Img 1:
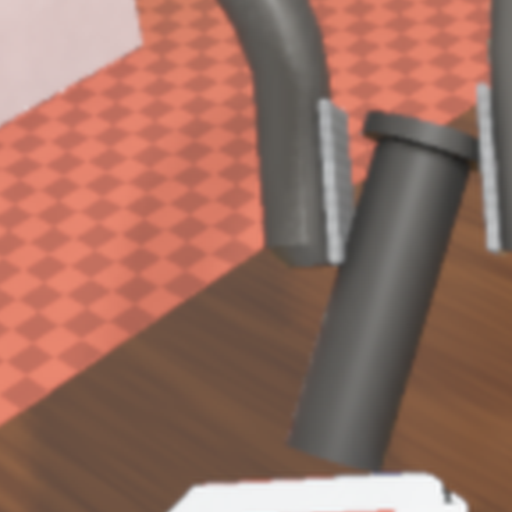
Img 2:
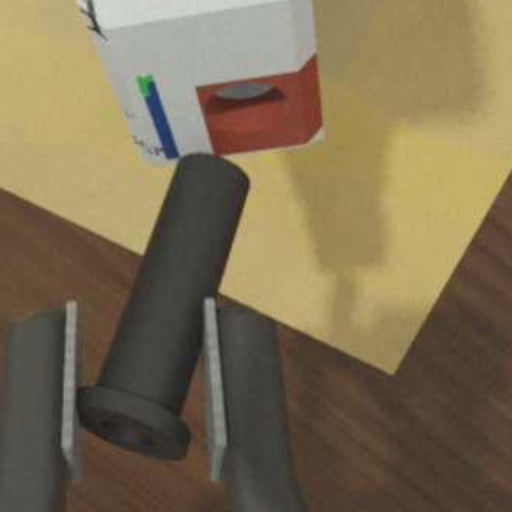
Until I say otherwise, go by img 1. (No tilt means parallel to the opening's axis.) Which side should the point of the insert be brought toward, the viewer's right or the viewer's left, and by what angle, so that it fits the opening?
The viewer's right, 20°

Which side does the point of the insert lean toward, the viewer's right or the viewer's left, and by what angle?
The viewer's left, 20°

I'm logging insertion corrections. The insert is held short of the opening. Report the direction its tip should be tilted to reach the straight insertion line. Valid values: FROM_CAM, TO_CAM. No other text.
TO_CAM

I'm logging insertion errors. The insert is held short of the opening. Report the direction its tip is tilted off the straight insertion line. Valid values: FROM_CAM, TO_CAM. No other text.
FROM_CAM

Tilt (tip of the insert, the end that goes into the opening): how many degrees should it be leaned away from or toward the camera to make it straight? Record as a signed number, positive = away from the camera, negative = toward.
-4°

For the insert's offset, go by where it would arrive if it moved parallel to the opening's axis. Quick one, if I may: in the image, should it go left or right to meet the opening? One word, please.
left

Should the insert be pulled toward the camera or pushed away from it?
pulled
